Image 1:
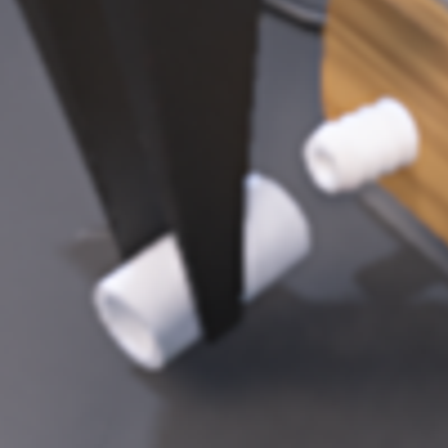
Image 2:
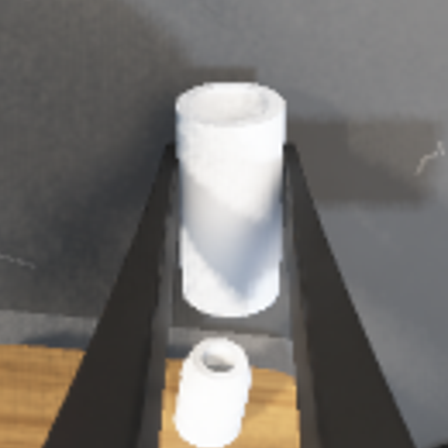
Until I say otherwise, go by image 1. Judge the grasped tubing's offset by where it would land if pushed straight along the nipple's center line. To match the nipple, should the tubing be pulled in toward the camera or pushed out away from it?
Pulled in
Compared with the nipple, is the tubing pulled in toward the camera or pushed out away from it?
Pushed out
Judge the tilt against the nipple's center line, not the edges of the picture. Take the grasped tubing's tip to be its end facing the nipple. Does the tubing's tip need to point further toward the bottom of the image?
Yes
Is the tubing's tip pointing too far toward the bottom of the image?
No
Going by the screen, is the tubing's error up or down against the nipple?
The error is down on the screen.
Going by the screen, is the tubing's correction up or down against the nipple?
The correction is up on the screen.
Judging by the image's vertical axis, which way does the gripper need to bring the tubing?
Up
